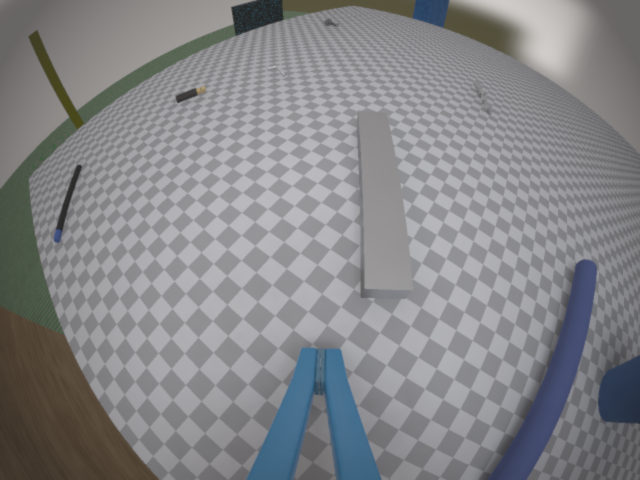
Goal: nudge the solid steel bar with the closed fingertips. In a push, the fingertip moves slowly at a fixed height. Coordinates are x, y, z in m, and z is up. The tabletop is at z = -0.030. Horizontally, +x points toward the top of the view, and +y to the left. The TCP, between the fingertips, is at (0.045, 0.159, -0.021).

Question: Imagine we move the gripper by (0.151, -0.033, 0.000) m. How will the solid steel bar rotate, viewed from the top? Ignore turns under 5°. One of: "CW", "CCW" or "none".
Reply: none

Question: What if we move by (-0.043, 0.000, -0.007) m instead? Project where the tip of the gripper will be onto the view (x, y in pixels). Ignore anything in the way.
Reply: (321, 433)
